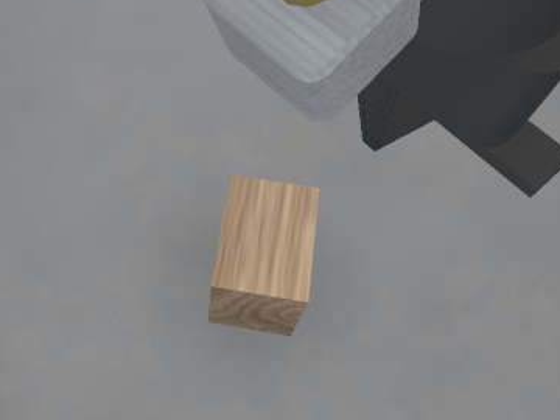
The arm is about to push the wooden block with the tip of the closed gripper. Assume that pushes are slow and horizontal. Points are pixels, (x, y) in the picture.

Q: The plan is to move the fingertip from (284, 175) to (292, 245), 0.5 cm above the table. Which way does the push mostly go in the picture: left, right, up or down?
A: down

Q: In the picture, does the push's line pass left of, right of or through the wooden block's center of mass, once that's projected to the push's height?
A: Right of it

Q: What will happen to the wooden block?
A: It slides, and turns clockwise by about 35° (seen from above).
